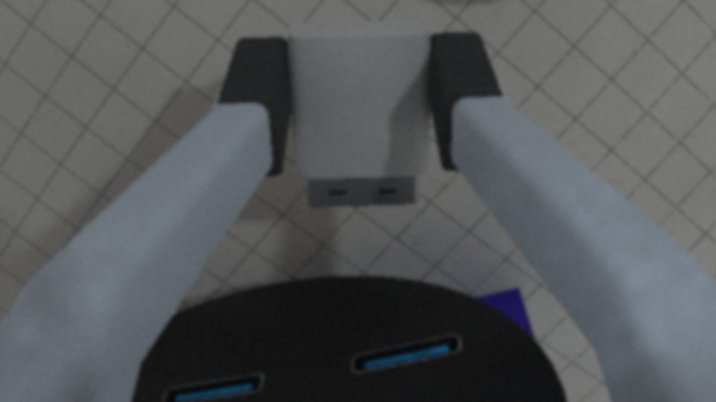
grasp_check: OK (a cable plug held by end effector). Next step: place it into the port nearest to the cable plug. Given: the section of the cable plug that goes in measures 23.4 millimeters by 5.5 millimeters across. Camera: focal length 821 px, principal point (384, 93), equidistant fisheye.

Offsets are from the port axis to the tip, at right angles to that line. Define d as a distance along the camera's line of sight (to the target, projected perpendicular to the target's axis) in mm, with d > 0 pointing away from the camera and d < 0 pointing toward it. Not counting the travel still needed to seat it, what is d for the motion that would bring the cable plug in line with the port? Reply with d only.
-9
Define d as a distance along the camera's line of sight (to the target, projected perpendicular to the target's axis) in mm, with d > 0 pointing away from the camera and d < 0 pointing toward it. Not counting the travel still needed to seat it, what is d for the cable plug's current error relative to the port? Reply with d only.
9
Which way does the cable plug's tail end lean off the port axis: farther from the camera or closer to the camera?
Closer
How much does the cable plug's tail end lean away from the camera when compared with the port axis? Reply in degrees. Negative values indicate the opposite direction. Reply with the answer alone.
-9
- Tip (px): (362, 199)
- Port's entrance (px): (406, 353)
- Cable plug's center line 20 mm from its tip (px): (360, 116)
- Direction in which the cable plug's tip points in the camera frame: [0.01, 0.90, 0.44]
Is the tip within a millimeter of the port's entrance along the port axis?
No
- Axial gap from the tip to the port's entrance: 36 mm
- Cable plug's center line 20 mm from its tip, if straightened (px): (338, 113)
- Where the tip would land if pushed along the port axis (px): (401, 332)
